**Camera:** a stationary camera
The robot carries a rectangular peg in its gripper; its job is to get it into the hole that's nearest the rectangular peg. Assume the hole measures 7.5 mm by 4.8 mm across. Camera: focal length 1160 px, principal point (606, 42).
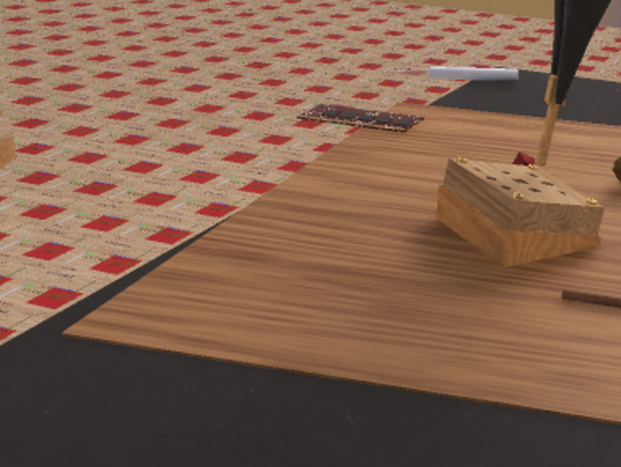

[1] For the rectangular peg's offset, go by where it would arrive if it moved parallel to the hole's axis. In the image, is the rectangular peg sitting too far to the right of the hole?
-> Yes
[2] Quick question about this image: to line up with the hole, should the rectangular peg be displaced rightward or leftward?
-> It should be displaced leftward.
